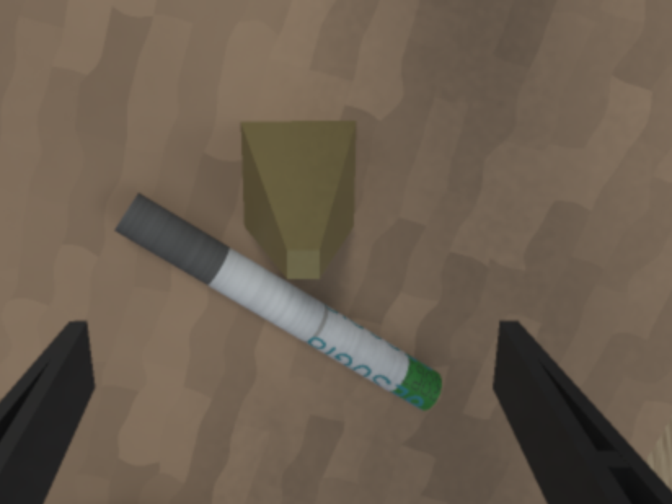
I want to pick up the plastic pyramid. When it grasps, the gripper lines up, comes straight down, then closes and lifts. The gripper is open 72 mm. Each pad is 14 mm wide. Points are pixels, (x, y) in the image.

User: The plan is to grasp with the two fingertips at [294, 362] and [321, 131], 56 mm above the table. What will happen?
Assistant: It's held firmly, and lifts cleanly.
